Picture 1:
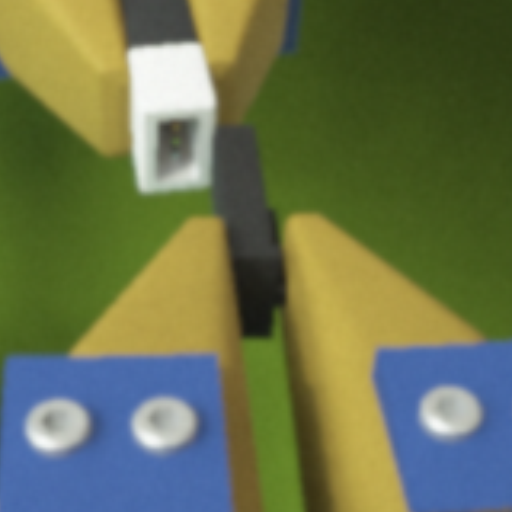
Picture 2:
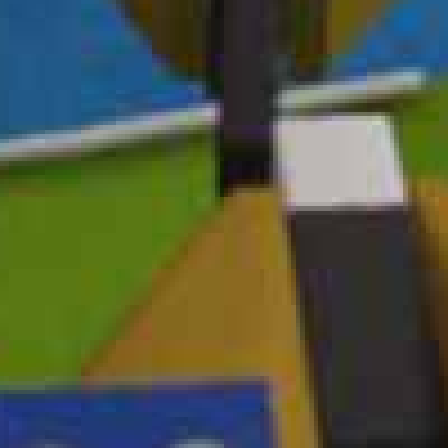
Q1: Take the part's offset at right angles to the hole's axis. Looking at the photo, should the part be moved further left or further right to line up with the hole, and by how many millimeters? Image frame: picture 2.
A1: Further right, 7 mm

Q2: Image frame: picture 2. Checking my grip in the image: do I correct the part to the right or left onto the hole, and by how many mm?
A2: Right, 7 mm

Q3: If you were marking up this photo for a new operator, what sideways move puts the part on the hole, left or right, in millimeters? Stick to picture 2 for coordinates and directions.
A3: Right, 7 mm

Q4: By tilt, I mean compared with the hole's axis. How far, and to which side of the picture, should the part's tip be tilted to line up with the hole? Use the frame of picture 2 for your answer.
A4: 7° to the right

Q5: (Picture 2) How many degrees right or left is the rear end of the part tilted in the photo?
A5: 7° right.

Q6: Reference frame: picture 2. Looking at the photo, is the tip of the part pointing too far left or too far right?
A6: It's pointing too far left.

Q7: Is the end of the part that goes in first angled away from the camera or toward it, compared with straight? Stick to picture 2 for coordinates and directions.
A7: away

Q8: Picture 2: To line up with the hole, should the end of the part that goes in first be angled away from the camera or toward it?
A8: toward

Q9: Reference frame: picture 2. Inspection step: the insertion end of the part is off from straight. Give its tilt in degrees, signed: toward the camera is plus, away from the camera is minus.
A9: -8°
